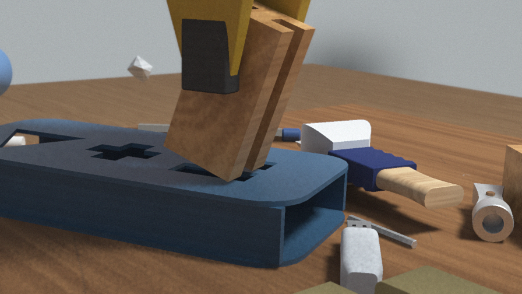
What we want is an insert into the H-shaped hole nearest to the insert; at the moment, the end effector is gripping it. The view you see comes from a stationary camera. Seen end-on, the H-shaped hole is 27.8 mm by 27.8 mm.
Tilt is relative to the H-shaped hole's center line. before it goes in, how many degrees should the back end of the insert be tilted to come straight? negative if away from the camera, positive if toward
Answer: -9°
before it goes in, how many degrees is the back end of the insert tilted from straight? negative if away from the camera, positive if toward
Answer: +9°
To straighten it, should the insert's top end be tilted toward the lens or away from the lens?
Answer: Away from the lens, 9 degrees.
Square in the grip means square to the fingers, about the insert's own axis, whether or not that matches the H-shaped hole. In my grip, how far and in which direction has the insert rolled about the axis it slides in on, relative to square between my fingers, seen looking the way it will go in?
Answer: 3° counterclockwise
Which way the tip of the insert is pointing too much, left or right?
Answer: It points too much to the left.
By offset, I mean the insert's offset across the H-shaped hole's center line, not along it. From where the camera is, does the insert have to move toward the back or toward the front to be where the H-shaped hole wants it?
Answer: back
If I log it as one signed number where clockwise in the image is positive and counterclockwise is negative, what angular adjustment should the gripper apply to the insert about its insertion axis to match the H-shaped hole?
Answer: -2°
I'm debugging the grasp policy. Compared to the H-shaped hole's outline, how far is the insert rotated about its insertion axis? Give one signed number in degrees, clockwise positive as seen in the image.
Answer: 2°
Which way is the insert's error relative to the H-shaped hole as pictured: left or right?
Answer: Left
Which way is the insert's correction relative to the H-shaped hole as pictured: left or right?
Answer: Right
